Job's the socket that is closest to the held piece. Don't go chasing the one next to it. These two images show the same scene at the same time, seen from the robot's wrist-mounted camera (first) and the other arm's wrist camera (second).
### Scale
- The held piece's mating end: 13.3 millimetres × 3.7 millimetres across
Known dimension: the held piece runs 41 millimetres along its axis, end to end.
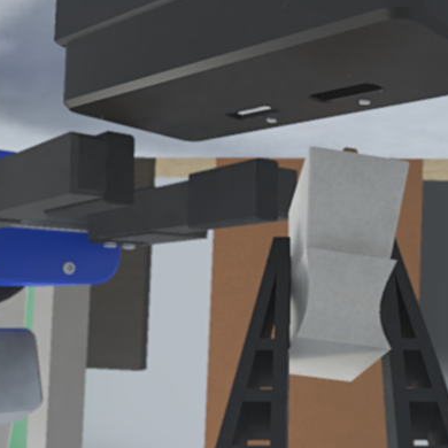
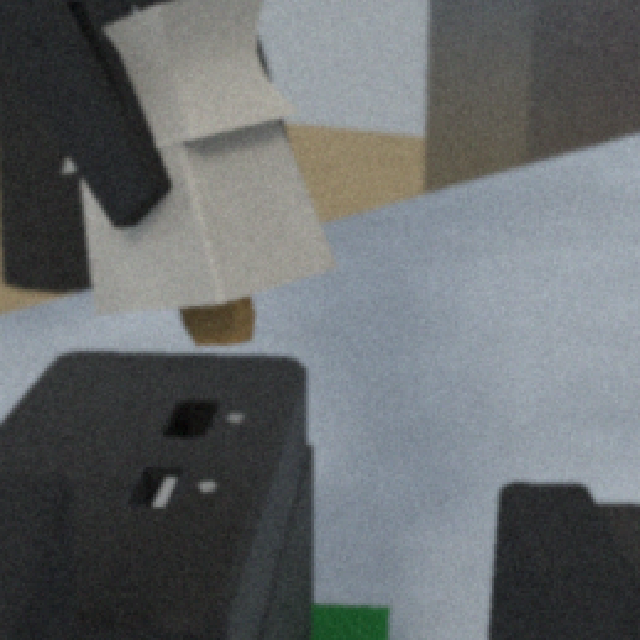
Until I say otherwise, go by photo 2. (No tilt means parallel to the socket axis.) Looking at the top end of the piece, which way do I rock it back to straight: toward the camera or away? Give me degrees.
Toward the camera, 9°
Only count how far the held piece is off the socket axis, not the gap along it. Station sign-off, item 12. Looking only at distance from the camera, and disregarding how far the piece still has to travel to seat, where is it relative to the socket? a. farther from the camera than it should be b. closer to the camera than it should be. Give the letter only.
b
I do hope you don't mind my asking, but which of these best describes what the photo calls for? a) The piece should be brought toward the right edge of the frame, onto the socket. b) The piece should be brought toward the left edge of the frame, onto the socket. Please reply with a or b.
b
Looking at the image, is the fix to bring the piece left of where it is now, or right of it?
The fix is to bring it left.
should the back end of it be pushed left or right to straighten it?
right
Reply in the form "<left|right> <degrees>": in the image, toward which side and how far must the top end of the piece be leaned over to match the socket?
right 13
